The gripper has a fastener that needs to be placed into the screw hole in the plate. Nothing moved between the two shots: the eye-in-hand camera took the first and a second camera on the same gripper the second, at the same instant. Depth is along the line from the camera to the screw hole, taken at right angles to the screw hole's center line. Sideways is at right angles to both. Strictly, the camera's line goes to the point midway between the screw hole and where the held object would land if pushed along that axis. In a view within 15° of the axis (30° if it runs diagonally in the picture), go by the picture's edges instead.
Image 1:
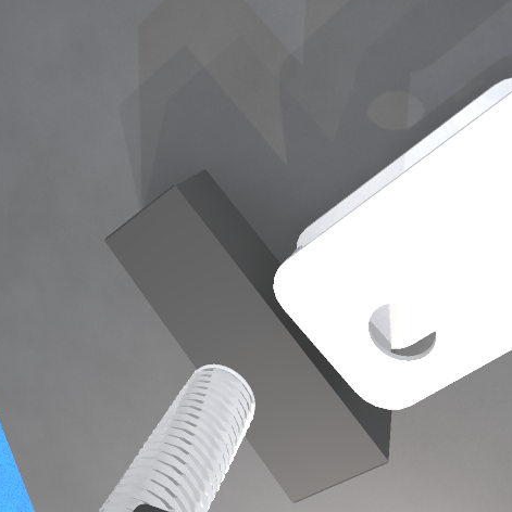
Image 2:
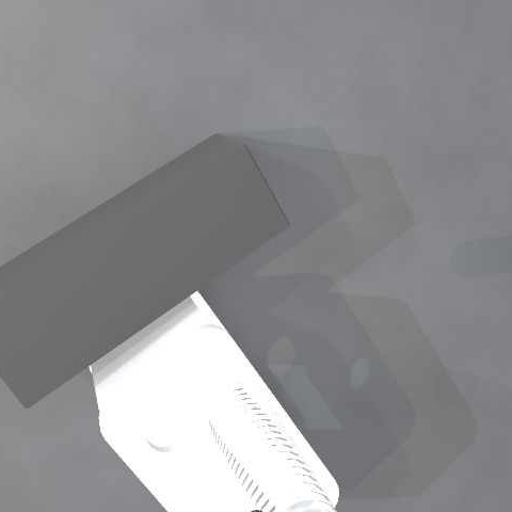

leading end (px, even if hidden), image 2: (238, 412)
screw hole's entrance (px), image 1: (401, 331)
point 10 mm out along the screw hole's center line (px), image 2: (177, 445)
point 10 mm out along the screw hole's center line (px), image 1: (400, 345)

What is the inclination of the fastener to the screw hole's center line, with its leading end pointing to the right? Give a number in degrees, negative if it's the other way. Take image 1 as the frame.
+1

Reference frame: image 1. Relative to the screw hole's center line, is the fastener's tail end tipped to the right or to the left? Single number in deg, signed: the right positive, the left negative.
-1
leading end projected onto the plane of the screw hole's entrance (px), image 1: (270, 311)
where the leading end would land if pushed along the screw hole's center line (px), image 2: (187, 324)
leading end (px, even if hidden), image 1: (222, 394)
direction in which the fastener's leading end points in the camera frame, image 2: [-0.30, -0.04, 0.95]

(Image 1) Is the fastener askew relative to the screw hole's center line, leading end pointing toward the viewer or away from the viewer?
toward

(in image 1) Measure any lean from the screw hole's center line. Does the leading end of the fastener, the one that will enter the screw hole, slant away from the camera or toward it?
toward
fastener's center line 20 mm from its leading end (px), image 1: (192, 446)
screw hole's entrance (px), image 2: (170, 428)
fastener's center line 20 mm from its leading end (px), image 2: (260, 457)
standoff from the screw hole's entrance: 54.8 mm

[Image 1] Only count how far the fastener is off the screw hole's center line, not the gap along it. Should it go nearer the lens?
Yes

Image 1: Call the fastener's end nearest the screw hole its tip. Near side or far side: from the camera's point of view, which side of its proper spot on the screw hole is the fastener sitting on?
Far side

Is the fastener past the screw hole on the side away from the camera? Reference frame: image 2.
No

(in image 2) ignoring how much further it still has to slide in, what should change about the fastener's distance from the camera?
make it farther

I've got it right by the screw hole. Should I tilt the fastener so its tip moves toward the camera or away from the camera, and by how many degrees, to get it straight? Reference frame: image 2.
Tip toward the camera, 5°

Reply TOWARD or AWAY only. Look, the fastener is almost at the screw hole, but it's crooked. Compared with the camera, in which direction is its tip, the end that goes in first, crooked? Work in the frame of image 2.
AWAY
